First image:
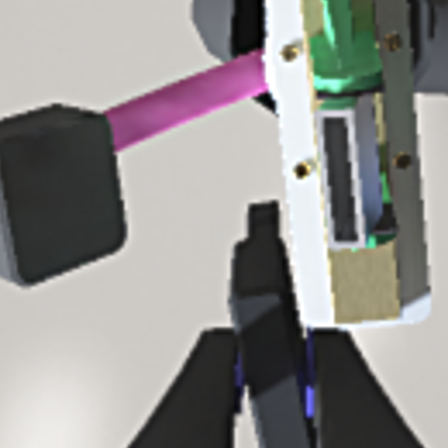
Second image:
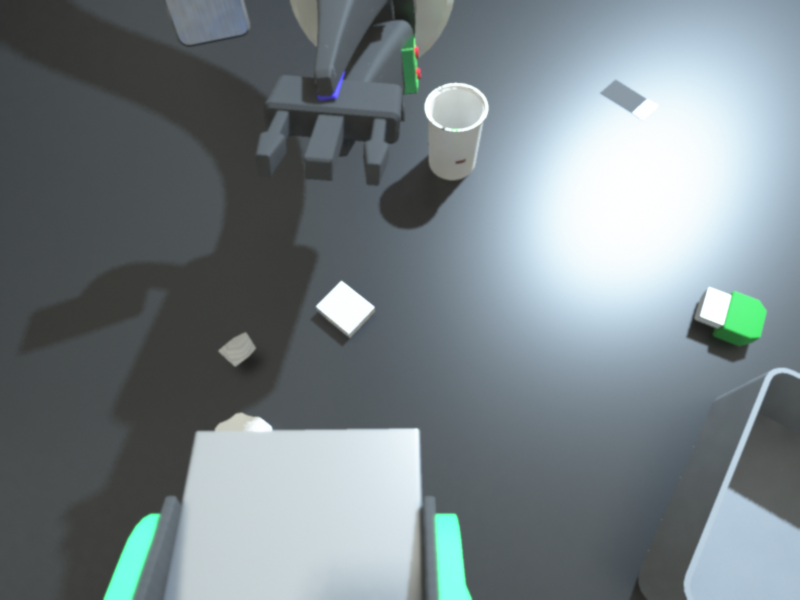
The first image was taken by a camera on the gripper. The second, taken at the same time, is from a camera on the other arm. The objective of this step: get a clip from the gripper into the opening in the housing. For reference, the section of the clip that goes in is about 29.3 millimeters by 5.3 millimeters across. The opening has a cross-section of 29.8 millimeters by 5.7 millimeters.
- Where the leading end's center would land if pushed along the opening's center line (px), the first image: (344, 167)
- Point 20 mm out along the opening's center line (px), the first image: (320, 211)
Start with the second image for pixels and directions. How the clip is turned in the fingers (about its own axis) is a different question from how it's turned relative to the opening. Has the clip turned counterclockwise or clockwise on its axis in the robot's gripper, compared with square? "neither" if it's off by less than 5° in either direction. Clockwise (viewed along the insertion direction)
Counterclockwise
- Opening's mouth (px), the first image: (340, 180)
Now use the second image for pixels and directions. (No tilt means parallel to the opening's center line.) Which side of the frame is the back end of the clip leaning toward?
Right
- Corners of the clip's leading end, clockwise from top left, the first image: (247, 204), (277, 199), (304, 334), (275, 339)
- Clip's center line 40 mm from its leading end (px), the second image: (340, 96)
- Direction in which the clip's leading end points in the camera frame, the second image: [-0.03, 0.68, -0.74]
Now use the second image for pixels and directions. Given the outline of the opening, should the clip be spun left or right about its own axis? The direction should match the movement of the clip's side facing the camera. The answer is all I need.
Left
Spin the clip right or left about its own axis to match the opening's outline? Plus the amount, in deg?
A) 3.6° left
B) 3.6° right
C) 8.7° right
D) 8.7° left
A
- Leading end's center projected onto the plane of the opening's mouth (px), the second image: (292, 443)
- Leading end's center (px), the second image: (318, 170)
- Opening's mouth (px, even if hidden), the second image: (311, 439)
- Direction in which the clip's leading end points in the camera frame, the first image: [0.00, -0.31, 0.95]
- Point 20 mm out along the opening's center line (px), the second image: (320, 326)
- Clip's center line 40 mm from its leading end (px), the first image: (276, 389)
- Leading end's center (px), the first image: (276, 270)
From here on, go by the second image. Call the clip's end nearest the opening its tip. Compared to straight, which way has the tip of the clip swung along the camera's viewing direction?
Toward the camera
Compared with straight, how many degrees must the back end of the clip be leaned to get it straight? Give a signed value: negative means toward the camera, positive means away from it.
-14.0°
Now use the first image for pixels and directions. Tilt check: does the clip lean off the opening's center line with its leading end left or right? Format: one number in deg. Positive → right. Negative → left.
-14.9
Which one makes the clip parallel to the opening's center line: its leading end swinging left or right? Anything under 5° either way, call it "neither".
Right
